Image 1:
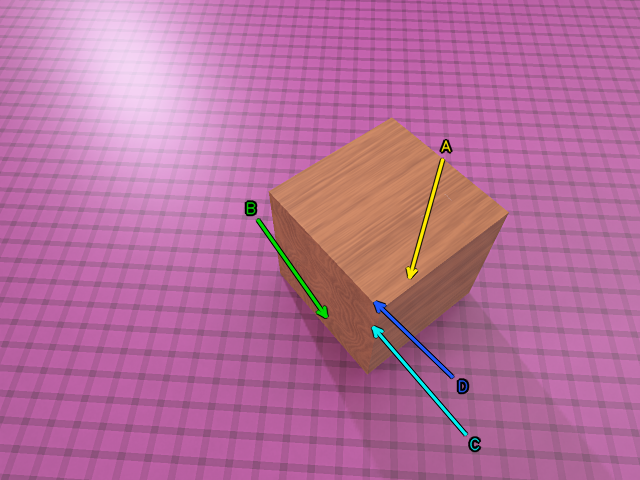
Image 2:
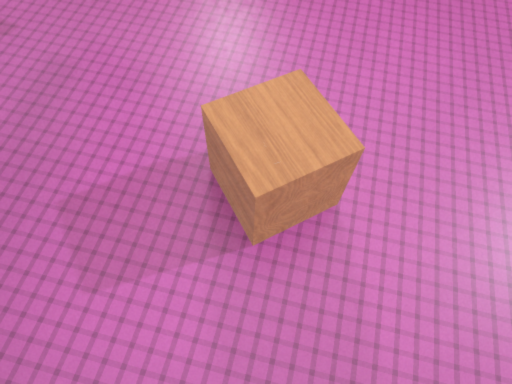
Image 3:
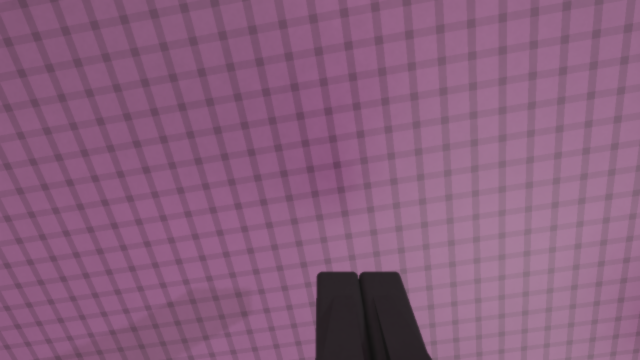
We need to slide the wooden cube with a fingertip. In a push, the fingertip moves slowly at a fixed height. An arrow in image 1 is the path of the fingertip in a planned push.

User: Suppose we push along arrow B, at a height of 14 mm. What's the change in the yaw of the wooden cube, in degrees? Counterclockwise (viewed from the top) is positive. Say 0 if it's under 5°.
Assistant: 52
